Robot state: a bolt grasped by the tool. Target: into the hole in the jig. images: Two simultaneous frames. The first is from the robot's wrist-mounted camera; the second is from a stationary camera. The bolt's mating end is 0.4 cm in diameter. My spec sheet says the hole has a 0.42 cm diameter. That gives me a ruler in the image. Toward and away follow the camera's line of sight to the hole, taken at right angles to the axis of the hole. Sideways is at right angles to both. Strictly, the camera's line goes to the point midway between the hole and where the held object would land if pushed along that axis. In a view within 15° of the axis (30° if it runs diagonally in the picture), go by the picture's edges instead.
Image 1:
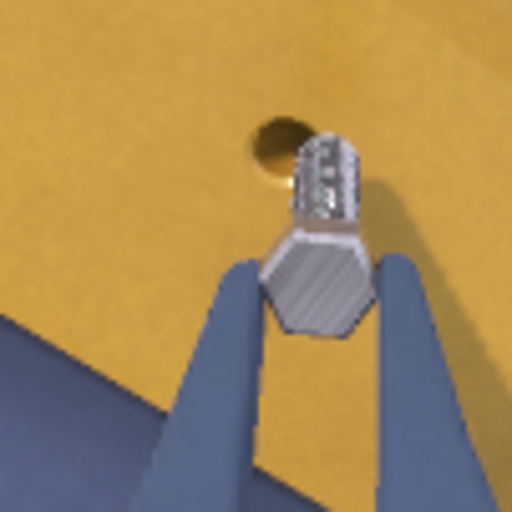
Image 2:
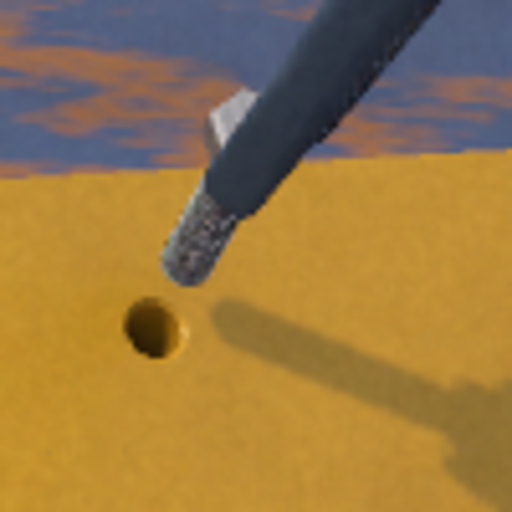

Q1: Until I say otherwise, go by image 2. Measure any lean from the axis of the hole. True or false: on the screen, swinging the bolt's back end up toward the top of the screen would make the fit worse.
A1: True

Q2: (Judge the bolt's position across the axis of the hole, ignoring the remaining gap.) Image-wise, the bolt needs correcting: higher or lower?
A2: Lower

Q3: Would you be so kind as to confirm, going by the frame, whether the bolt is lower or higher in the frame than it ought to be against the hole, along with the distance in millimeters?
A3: Higher, 2 mm

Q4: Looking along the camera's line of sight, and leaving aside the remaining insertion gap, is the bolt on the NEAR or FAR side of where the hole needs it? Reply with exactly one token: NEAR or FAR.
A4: FAR

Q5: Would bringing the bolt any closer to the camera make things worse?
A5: No
